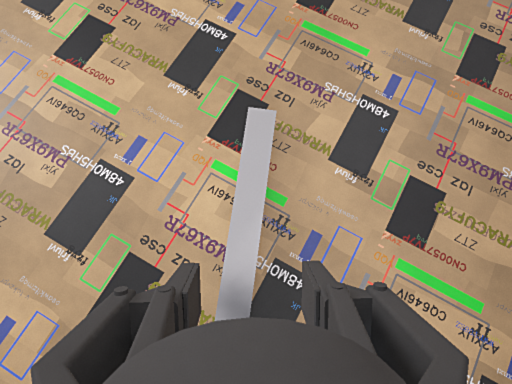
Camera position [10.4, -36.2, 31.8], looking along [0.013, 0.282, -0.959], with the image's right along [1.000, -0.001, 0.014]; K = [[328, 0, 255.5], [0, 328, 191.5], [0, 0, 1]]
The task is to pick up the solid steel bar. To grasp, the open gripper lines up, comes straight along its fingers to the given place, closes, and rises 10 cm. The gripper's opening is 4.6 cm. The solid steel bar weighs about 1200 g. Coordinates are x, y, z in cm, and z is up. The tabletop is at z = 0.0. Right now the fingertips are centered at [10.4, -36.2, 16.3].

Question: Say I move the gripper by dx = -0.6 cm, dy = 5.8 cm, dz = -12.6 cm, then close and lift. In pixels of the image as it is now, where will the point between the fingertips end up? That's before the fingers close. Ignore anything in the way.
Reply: [244, 217]

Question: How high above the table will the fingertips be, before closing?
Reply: 3.7 cm

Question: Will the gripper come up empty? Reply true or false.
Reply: true

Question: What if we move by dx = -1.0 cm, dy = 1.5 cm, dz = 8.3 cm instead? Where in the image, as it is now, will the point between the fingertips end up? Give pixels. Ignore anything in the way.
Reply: [206, 217]

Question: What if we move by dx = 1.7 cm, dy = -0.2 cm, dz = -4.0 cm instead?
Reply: [281, 290]

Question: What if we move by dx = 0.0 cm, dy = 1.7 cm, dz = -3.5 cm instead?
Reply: [251, 256]

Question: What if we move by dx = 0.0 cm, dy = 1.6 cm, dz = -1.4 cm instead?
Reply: [251, 254]

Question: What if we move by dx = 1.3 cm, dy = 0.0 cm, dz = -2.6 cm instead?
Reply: [275, 286]

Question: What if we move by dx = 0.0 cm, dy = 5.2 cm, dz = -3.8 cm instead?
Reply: [251, 198]

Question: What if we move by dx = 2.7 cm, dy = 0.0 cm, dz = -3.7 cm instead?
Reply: [299, 286]

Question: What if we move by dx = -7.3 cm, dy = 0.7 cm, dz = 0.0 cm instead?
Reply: [92, 269]
